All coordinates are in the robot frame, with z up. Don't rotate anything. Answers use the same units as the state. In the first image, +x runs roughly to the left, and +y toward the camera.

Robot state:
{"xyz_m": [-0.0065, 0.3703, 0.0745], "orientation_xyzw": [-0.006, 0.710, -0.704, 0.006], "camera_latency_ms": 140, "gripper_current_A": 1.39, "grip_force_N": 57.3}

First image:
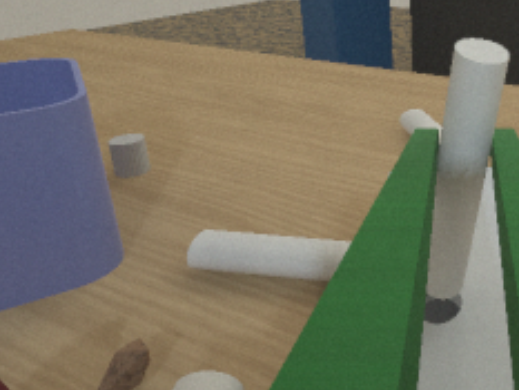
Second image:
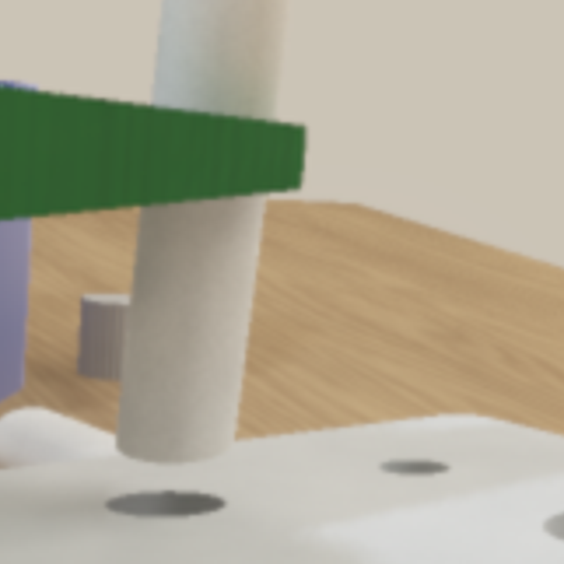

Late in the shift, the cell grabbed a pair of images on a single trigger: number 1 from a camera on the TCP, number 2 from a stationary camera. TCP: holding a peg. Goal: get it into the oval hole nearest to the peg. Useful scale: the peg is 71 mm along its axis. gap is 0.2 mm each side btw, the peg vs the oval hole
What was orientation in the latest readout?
[-0.006, 0.710, -0.704, 0.006]

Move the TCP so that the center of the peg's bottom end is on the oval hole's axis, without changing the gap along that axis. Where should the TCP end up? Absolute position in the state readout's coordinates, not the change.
[-0.0055, 0.3703, 0.0745]
